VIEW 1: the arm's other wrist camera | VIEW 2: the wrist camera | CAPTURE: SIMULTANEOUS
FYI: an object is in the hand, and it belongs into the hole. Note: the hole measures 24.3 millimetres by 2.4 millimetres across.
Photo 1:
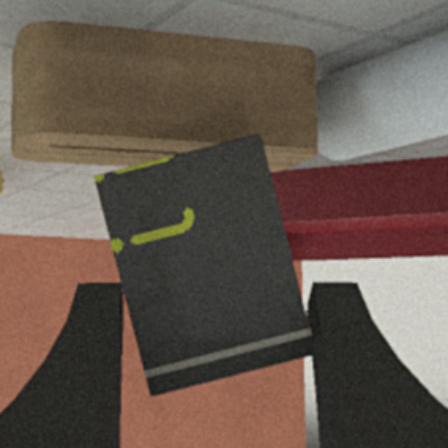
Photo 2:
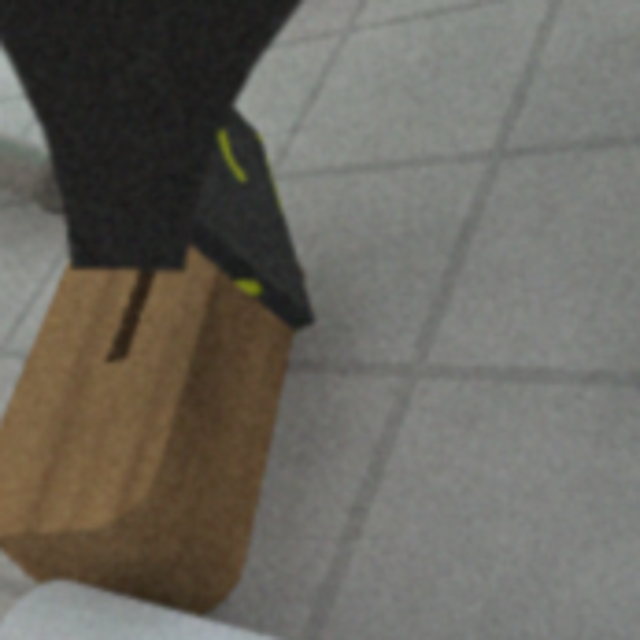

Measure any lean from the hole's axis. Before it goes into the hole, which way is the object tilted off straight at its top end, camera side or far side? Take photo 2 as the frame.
Camera side
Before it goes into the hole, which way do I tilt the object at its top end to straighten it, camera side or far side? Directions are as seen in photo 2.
Far side
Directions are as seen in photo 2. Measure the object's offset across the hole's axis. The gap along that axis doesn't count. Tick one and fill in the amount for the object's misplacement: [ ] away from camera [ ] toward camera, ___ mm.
Toward camera, 13.1 mm
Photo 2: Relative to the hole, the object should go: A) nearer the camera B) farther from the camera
B
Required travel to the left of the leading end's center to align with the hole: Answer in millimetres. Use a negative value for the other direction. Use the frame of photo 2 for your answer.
13.8
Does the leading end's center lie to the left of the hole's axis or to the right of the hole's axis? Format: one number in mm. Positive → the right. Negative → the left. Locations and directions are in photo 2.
13.8
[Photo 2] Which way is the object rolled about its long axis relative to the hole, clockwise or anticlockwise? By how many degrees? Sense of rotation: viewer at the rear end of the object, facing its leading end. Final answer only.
anticlockwise, 17 degrees
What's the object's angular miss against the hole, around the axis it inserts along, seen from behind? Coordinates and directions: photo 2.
17 degrees counterclockwise
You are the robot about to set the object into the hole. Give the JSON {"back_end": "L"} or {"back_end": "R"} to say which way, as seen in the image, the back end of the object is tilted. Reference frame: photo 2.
{"back_end": "L"}
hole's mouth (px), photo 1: x=125, y=150
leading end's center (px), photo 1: x=176, y=154
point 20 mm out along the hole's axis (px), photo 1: x=125, y=273
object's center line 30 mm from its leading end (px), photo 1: x=229, y=361
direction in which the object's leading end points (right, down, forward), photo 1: [-0.25, -0.97, -0.02]
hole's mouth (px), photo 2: x=145, y=274
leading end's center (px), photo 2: x=278, y=227
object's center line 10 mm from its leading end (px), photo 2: x=221, y=174
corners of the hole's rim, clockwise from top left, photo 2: x=163, y=201, x=180, y=197, x=125, y=358, x=106, y=361
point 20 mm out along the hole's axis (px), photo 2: x=43, y=137
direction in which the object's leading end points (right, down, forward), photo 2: [0.59, 0.42, 0.69]
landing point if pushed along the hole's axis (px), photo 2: x=297, y=259
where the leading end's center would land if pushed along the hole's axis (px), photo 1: x=176, y=124
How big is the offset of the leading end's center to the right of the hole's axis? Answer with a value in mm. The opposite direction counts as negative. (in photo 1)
7.8
